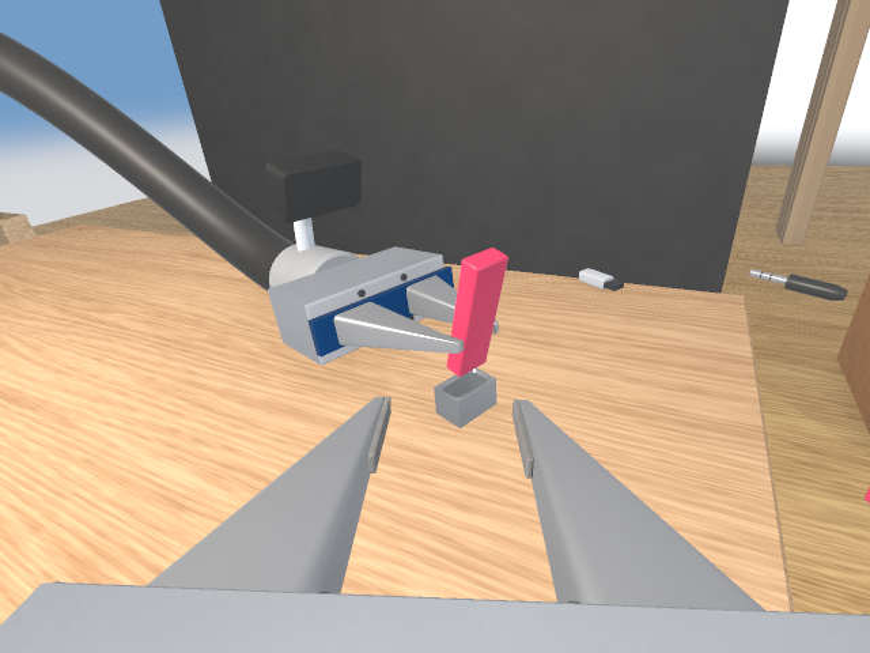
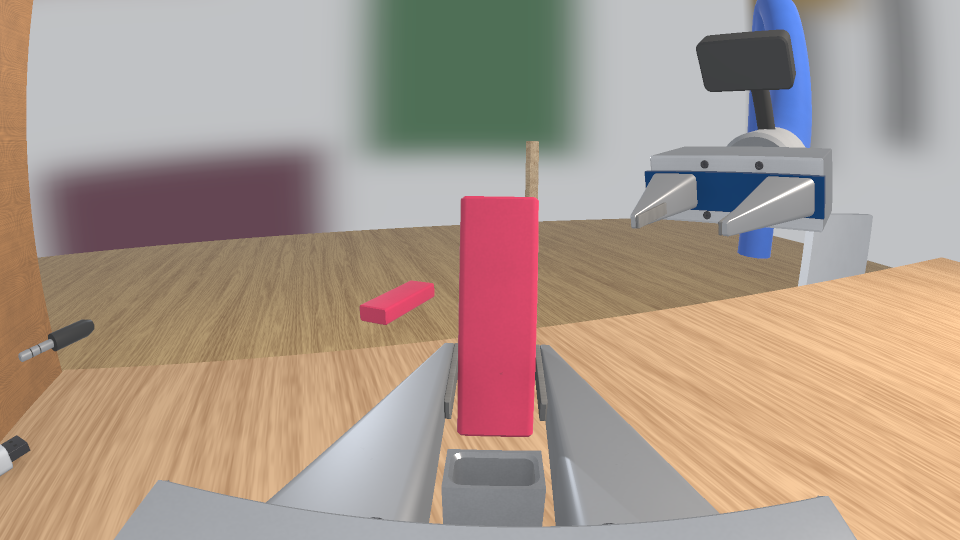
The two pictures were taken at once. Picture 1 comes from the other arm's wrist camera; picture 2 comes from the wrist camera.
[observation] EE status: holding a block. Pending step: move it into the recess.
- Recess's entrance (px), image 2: [494, 468]

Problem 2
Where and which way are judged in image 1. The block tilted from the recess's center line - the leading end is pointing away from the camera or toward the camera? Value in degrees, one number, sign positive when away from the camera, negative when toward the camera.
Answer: 10

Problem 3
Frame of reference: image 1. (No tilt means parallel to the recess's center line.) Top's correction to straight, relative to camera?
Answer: 10° away from the camera.
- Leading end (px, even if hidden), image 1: [466, 364]
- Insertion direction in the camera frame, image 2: [-0.01, 0.97, 0.24]
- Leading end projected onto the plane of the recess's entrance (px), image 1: [467, 383]
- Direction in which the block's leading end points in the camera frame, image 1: [-0.09, 0.78, 0.62]
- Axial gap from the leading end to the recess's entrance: 13.4 mm
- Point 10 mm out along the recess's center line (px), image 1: [464, 368]

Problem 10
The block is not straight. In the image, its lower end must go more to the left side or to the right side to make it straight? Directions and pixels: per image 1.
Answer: right

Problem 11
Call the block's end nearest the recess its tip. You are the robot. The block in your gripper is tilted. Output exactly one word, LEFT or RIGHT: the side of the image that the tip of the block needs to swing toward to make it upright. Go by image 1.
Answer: RIGHT
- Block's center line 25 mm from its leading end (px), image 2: [496, 351]
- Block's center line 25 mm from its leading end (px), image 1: [472, 330]
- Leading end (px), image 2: [495, 431]

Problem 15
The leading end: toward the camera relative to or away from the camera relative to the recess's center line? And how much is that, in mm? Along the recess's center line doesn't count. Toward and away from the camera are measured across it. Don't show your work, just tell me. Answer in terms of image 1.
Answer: 1.2 mm toward
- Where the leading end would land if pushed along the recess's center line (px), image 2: [494, 465]
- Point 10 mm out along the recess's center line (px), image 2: [494, 443]
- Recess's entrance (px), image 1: [465, 382]
